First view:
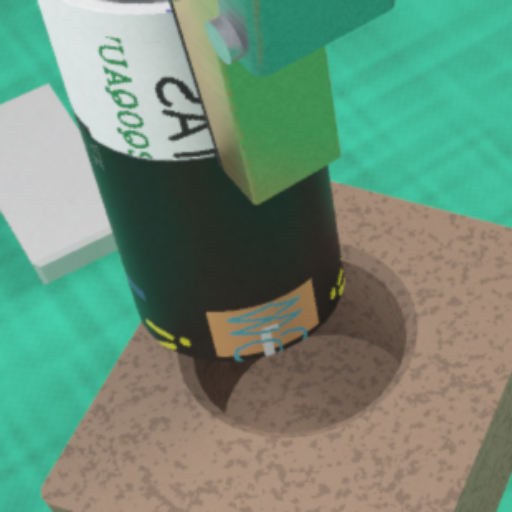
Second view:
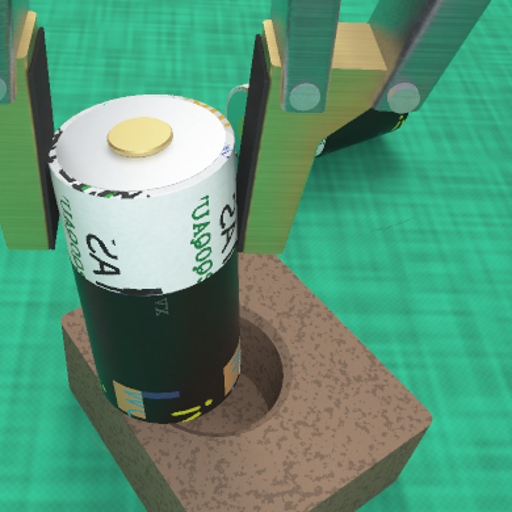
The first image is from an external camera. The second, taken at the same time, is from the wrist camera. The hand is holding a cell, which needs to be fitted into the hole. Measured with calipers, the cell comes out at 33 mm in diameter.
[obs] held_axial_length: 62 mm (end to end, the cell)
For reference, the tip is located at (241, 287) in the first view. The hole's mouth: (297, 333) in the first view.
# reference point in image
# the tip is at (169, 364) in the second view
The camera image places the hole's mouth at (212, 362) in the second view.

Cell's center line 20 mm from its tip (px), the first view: (219, 191)
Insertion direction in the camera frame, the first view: [0.01, 0.53, 0.85]
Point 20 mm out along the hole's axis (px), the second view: (220, 311)
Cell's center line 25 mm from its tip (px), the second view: (159, 286)
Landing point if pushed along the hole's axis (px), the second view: (168, 373)
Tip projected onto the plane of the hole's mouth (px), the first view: (246, 302)
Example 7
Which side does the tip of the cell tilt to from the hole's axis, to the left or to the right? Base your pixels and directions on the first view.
Left
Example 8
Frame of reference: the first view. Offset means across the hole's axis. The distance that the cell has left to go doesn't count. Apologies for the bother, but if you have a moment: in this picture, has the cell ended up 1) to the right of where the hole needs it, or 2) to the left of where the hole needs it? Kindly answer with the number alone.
2
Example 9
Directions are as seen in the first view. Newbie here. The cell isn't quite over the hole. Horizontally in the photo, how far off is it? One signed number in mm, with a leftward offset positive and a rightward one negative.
+6.3 mm
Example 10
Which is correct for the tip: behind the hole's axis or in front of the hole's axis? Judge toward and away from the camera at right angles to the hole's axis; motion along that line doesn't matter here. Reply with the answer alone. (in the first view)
Behind
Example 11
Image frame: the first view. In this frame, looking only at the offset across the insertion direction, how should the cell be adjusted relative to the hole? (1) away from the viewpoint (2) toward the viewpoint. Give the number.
2
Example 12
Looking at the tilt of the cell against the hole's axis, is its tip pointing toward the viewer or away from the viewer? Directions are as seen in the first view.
Toward
